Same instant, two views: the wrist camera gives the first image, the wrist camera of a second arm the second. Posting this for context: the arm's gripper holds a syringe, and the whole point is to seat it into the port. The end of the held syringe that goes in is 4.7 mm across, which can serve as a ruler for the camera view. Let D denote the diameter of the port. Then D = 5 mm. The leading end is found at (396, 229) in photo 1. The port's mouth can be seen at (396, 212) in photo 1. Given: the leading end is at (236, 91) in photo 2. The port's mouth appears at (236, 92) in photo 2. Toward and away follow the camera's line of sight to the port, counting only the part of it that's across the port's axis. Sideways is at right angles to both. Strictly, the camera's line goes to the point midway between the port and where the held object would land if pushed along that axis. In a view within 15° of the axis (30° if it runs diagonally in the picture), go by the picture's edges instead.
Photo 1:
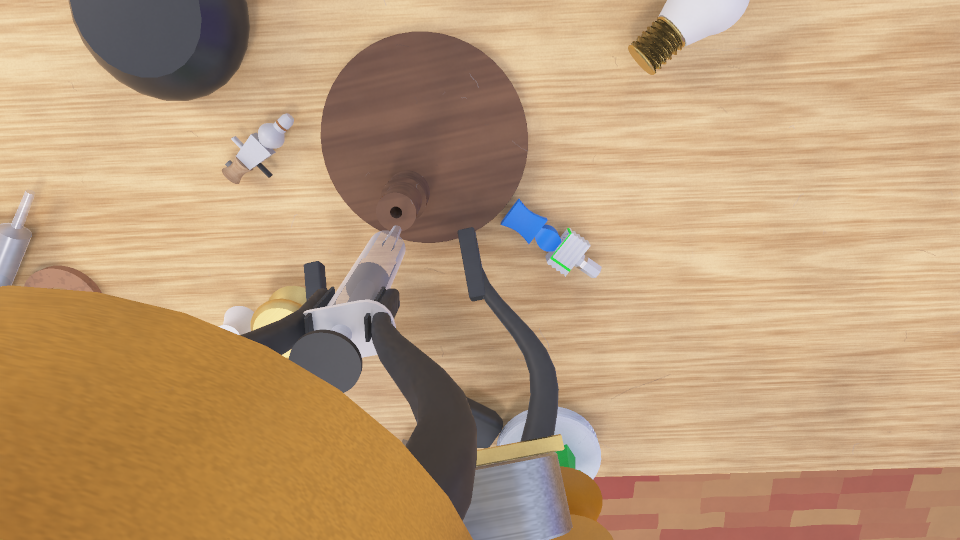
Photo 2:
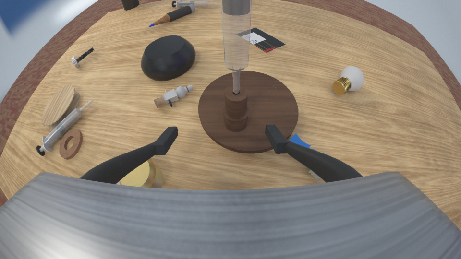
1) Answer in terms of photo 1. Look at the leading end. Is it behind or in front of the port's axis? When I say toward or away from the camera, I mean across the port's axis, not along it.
behind
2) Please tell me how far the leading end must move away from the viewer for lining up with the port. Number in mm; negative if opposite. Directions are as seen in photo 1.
-4.1
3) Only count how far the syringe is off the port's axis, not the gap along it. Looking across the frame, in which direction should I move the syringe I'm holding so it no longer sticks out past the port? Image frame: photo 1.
To the left.
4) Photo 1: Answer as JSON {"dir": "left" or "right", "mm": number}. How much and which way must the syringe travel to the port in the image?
{"dir": "left", "mm": 3.7}
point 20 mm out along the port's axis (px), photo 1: (388, 225)
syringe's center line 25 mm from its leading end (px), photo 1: (386, 249)
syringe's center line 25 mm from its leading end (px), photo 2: (236, 61)
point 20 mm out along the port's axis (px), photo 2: (236, 70)
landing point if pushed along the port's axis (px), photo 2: (236, 98)
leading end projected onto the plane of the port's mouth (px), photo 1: (399, 225)
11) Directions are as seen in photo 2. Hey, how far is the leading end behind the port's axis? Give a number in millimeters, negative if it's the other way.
-5.5
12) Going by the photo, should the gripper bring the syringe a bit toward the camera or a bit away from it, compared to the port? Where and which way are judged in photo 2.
A bit away from the camera, 5.5 mm.
